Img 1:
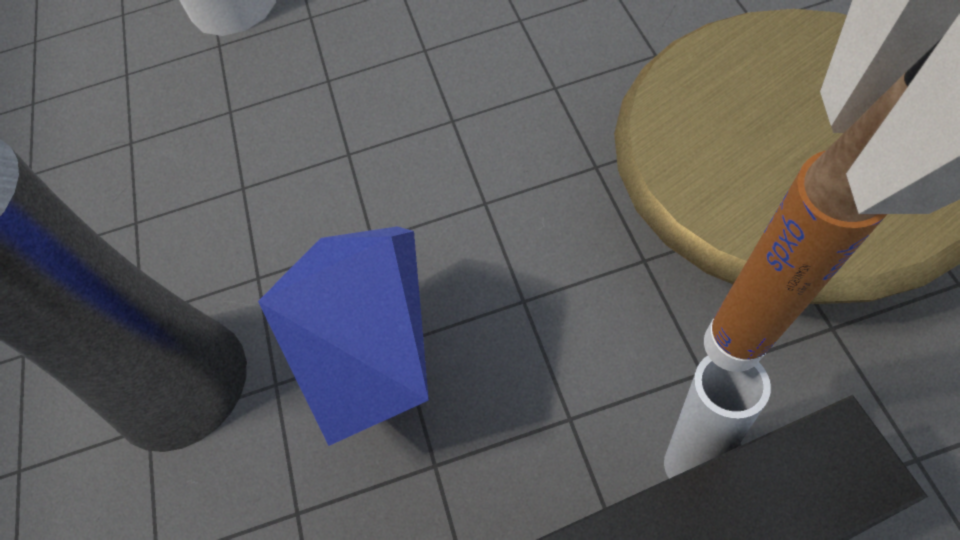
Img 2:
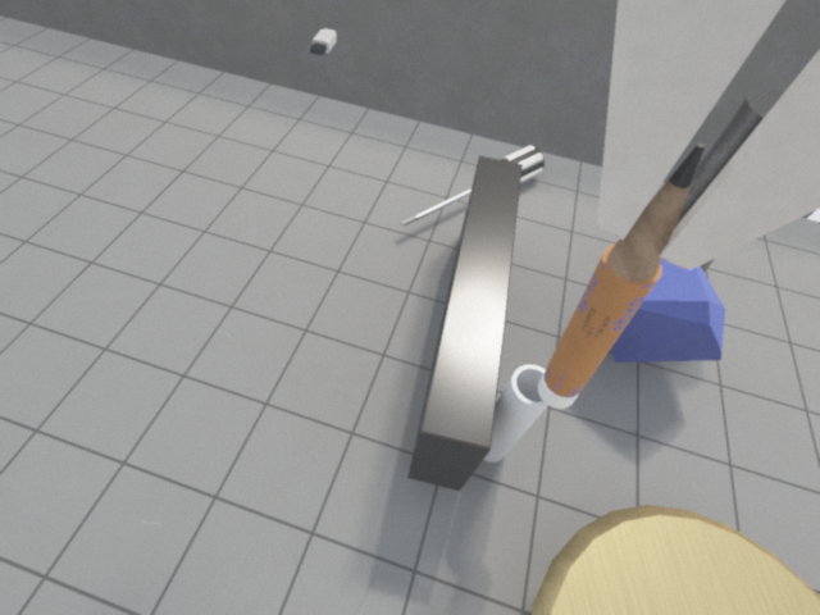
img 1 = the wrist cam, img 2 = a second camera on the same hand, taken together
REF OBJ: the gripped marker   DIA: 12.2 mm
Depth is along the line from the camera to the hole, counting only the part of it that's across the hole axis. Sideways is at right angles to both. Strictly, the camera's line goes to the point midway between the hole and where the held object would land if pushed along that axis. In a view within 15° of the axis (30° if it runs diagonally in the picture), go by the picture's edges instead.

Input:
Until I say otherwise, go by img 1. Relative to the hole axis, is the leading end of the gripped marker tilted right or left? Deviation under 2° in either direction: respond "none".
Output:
Left
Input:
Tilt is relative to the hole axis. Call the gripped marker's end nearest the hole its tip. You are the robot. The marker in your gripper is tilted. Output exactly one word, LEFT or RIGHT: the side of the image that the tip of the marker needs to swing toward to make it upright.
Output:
RIGHT
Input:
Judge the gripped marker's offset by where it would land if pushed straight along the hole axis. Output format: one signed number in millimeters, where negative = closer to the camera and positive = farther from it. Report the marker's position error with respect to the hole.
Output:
6
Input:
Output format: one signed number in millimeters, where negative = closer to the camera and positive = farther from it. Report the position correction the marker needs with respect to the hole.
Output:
-6
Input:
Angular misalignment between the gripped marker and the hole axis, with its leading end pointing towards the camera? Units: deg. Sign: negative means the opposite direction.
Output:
-3
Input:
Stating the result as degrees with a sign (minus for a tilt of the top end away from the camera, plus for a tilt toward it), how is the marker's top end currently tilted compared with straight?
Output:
+3°
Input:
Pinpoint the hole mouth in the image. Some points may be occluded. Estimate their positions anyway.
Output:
(732, 383)
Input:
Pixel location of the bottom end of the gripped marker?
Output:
(732, 345)
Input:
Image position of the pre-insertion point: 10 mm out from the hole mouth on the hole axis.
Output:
(741, 365)
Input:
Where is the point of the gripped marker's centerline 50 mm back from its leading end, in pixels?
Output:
(810, 236)
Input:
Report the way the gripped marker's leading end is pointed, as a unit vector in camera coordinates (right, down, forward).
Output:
[0.08, 0.42, 0.90]
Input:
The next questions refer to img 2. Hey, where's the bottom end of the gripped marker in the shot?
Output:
(555, 392)
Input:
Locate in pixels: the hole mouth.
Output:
(534, 384)
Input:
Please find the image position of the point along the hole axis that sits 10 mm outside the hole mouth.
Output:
(543, 371)
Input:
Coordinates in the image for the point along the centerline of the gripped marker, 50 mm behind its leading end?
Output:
(609, 302)
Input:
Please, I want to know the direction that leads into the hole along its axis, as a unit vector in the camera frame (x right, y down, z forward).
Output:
[-0.08, 0.57, 0.82]
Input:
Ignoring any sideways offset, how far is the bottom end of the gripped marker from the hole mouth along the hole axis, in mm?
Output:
4 mm
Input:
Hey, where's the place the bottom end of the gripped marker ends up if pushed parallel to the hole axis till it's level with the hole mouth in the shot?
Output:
(551, 397)
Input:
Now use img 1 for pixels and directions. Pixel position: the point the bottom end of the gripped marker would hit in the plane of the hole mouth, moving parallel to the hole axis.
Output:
(729, 352)
